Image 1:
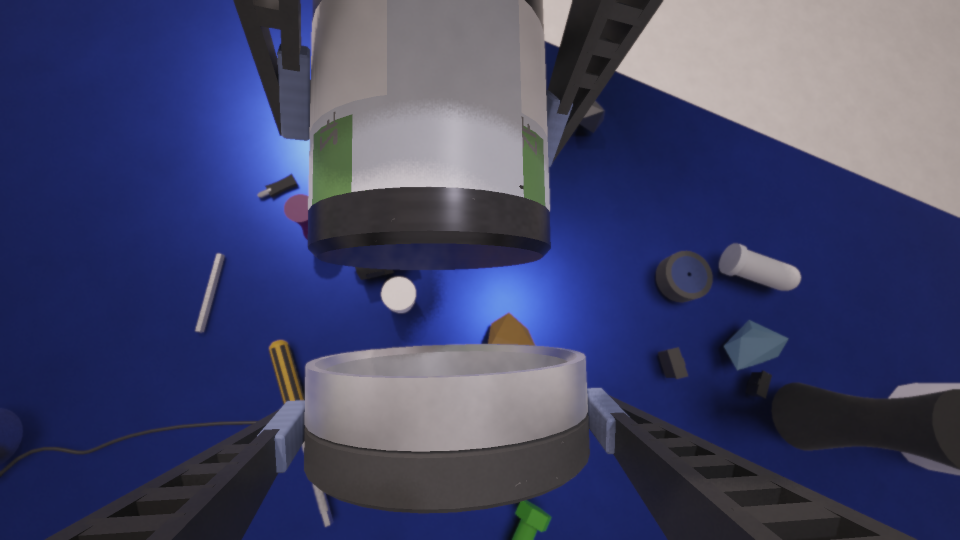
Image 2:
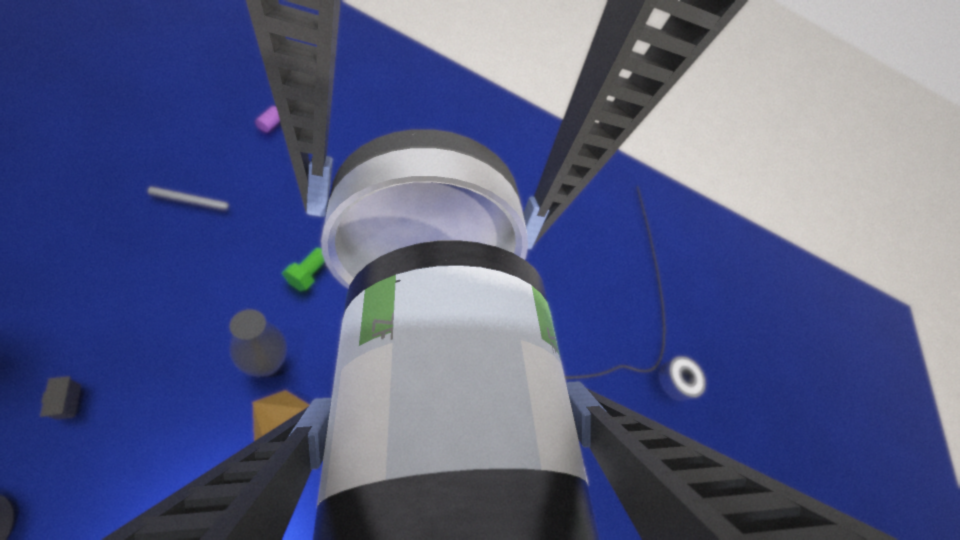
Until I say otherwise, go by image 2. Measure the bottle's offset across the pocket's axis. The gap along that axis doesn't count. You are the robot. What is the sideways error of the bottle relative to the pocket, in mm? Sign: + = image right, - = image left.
+5.8 mm
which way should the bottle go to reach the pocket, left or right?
left
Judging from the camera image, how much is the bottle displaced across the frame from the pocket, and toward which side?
5.8 mm toward the right
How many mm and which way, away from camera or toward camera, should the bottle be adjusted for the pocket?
7.9 mm away from the camera.
